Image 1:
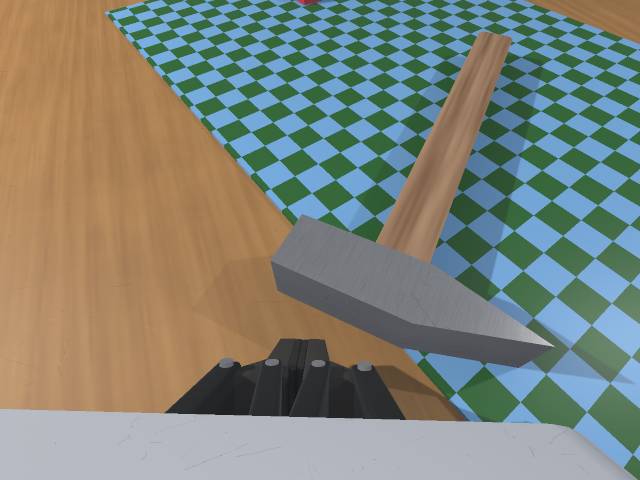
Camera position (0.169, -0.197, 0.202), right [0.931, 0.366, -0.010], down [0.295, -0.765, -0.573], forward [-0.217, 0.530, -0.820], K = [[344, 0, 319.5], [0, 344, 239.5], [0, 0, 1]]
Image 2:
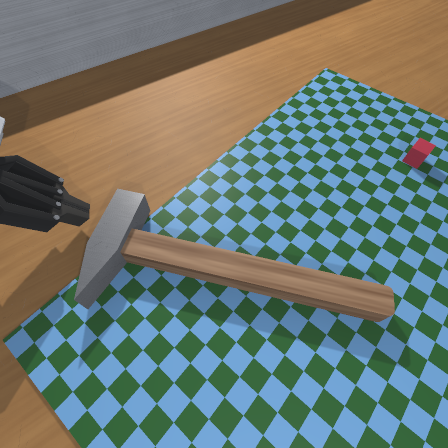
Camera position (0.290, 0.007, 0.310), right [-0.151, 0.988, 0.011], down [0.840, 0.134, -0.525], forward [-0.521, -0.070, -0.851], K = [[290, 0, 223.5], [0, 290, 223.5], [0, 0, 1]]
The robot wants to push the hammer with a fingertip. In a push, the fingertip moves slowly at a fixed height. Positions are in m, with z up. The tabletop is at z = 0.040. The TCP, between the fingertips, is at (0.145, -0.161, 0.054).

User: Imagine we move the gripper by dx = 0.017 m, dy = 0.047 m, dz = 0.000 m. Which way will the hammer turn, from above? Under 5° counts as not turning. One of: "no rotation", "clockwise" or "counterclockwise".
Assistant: no rotation

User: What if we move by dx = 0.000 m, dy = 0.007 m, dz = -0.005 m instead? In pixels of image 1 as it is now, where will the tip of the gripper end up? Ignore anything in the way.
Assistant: (308, 349)

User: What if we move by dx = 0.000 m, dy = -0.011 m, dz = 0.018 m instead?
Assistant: (288, 373)
